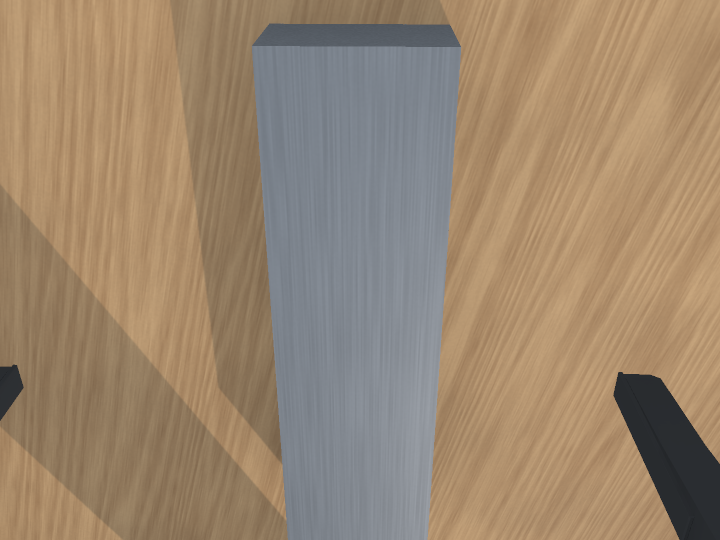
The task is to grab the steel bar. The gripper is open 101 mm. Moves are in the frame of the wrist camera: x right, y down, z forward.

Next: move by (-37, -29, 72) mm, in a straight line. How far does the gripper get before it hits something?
About 61 mm

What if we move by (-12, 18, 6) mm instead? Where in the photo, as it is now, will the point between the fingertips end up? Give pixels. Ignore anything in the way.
(251, 474)

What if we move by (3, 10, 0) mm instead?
(332, 440)
